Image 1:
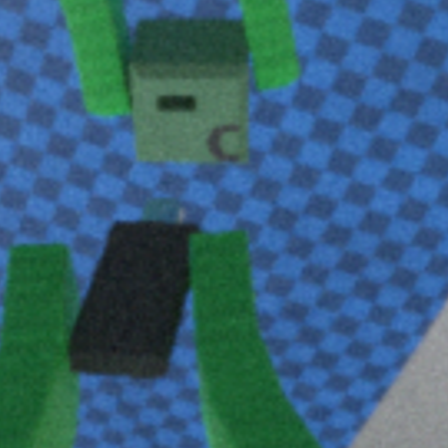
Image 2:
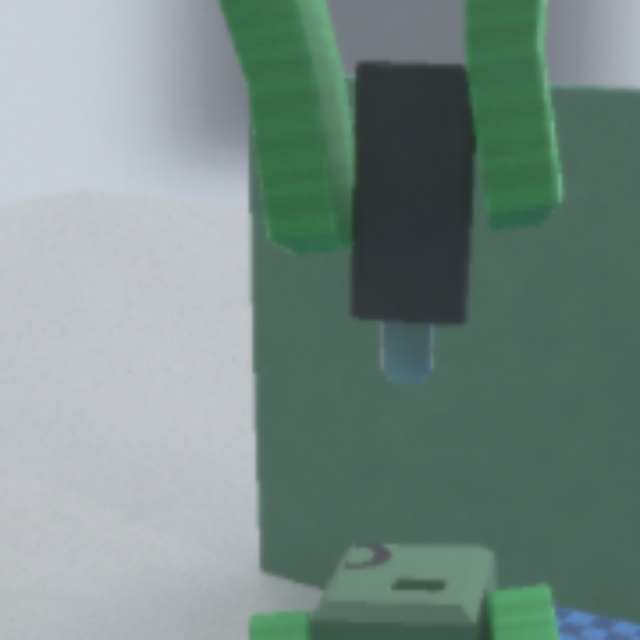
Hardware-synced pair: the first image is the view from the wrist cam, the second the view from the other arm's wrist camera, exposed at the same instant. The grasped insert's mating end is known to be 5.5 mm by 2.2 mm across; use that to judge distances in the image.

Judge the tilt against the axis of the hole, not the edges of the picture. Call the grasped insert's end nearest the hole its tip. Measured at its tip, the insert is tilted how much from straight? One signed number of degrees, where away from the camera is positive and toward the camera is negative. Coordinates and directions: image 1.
+4°

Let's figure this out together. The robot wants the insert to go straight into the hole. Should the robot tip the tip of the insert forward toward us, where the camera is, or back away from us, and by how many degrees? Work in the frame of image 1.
Forward toward us, 4 degrees.

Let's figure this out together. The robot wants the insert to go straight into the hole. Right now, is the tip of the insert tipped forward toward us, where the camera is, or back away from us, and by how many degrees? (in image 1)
Back away from us, 4 degrees.

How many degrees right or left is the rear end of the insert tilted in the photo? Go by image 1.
7° left.

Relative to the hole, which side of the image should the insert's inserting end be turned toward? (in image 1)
Left
